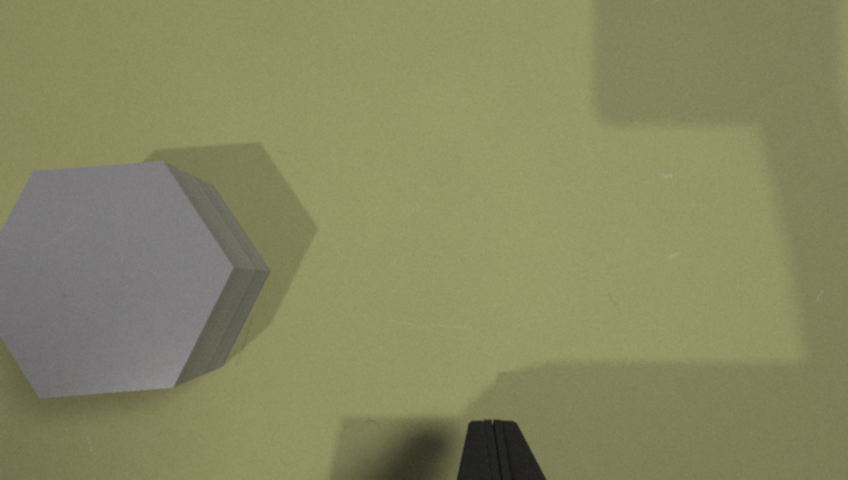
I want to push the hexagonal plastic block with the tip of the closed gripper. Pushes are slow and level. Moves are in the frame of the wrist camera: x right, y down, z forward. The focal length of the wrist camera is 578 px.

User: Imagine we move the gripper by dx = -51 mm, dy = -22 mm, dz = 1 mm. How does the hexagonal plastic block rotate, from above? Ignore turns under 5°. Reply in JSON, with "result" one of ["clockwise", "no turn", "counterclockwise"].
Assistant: {"result": "no turn"}

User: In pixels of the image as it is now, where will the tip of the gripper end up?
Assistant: [180, 296]

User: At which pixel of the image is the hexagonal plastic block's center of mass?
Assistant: [137, 278]

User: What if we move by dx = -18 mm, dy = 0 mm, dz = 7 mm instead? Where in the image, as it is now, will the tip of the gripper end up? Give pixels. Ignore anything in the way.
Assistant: [383, 415]

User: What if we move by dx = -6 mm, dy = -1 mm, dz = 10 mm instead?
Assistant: [453, 405]

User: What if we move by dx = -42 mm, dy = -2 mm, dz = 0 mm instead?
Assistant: [232, 416]
